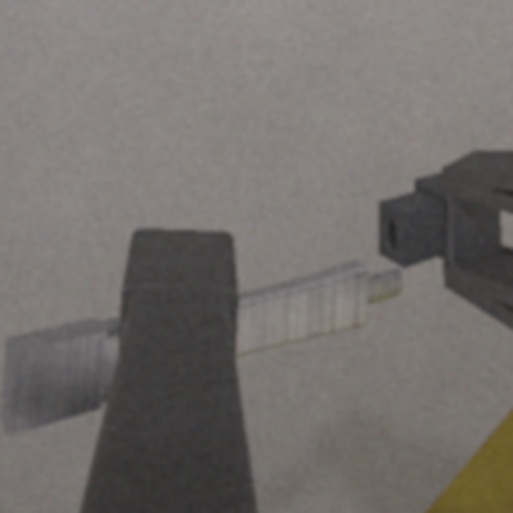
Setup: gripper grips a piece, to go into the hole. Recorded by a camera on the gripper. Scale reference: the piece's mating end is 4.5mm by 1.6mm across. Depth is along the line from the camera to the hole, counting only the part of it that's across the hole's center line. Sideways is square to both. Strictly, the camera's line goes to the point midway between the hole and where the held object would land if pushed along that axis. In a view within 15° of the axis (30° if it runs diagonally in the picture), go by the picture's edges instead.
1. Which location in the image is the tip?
[399, 282]
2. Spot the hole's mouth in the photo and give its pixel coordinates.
[390, 234]
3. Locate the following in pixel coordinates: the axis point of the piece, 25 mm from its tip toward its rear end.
[279, 313]
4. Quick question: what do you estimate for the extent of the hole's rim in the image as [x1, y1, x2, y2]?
[386, 219, 395, 249]
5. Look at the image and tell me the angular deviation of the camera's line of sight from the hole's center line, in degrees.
50°
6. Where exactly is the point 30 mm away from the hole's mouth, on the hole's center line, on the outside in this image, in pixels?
[248, 279]
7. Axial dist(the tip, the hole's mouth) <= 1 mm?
yes
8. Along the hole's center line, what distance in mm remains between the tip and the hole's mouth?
0 mm
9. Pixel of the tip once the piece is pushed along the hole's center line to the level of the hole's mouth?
[400, 281]
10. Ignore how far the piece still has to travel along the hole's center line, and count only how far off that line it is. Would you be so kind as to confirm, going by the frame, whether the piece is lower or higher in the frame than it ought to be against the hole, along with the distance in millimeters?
Lower, 7 mm
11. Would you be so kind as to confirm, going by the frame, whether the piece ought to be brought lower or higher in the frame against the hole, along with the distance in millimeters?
Higher, 7 mm
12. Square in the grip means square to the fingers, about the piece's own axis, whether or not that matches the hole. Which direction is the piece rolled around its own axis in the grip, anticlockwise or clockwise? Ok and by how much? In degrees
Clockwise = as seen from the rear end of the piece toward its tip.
Hard to tell from this view: probably between 21° clockwise and 15° anticlockwise. I'd look again from closer, or from another side.
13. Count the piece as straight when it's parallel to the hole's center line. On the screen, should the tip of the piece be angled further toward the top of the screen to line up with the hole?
Yes
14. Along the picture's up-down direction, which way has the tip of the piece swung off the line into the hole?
Downward
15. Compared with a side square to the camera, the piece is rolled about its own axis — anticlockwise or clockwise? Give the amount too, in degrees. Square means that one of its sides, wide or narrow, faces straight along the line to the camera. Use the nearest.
Hard to tell from this view: somewhere between 46° clockwise and 11° clockwise. A closer look or another angle would help.
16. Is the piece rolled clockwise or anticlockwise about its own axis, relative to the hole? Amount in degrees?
Can't tell exactly from this view: probably between 7° clockwise and 28° anticlockwise. I'd look again from closer, or from another side.
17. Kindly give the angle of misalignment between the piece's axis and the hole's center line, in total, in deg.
3°
